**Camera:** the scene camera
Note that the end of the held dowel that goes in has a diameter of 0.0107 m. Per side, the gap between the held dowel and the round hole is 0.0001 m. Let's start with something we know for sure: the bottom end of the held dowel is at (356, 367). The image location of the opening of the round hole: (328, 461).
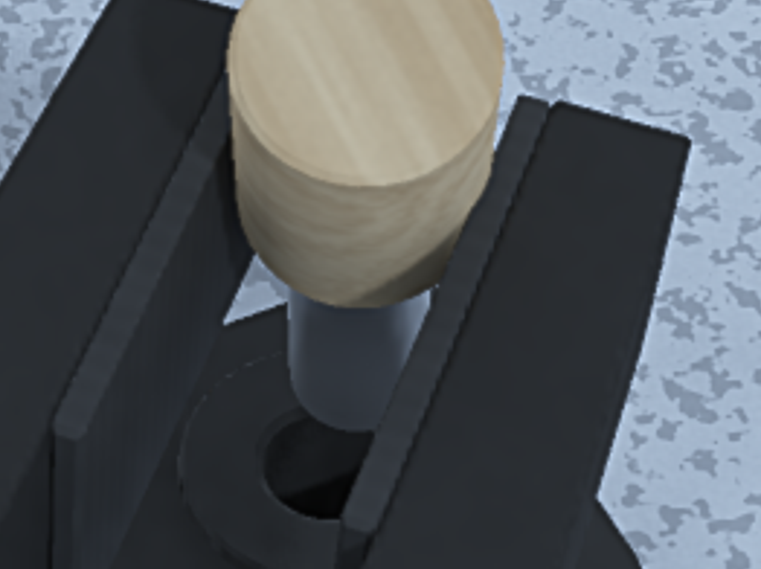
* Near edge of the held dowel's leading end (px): (348, 430)
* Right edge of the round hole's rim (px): (393, 470)
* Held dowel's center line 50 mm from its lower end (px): (363, 139)
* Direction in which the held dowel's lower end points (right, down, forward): [0.10, 0.28, 0.96]
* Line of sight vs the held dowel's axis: 18°
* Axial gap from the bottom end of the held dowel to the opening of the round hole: 13 mm
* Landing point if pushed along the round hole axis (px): (343, 466)

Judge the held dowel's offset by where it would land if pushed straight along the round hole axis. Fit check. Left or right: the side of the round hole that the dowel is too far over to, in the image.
Right

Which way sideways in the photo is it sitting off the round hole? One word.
right

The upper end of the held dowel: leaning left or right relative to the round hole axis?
Left

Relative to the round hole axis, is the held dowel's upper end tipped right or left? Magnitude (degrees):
Left, 2°

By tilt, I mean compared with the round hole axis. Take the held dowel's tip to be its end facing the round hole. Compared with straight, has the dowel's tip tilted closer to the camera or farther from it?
Farther from the camera.

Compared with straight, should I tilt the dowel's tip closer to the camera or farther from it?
Closer to the camera.
